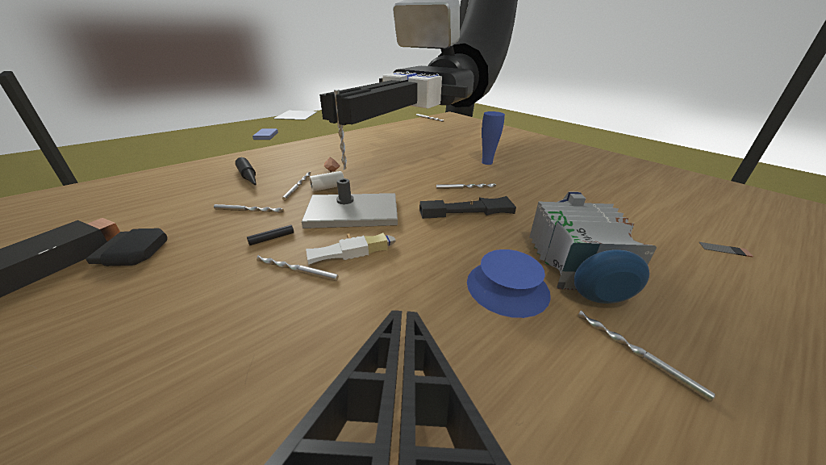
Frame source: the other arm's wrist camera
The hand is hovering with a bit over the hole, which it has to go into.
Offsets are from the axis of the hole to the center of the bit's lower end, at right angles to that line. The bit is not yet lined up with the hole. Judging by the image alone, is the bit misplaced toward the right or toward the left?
Toward the right

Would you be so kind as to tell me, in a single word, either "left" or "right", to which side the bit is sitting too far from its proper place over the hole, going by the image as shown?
right
